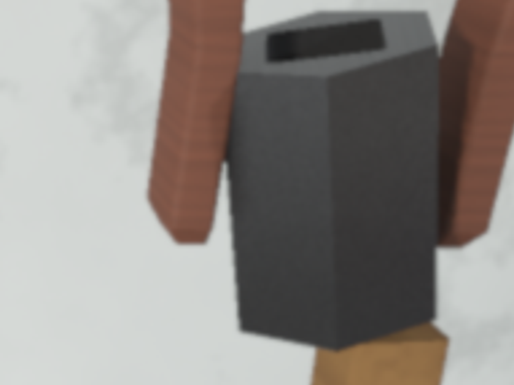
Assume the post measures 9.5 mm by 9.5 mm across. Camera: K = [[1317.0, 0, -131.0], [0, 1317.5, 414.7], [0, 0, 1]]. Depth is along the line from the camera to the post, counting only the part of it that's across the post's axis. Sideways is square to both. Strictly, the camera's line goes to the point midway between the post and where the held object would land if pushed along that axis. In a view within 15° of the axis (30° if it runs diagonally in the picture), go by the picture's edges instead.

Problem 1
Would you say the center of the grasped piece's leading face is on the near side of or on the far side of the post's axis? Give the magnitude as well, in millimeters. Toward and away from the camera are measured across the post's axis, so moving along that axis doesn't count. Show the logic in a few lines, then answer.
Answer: Leading end at (334, 304), post at (383, 323)
Gap along the axis ≈ 2.3 mm
Pushed straight on, it lands at (330, 325)
Its miss has a component of 8.3 px to the near side
Scale that way ≈ 3.76 px/mm
Offset = 8.3 / 3.76 = 2.2 mm
So: near side, 2.2 mm
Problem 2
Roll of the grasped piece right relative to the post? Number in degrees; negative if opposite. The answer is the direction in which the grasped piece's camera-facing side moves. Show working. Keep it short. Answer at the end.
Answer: Across its leading end, its midline runs from (240, 310) to (432, 297)
Matched to the post, that would run from (244, 323) to (424, 284)
So it's rolled about 19° left
So: -19
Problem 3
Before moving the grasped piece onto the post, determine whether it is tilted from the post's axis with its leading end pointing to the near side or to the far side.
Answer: far side
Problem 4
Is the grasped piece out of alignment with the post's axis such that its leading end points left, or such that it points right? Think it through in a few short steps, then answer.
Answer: Leading end at (334, 304)
20 mm back along its center line: (326, 105)
If it were straight, that would be at (364, 98)
The difference has a component of 36.1 px left
At about 11.65 px/mm, that's 36.1 / 11.65 = 3.1 mm
Its tail end leans asin(3.1 / 20) = 9° that way, so its leading end points right
So: right
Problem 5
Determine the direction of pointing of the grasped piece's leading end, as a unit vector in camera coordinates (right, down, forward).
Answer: [0.20, 0.86, 0.48]
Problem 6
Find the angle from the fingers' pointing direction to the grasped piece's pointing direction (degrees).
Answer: 14°
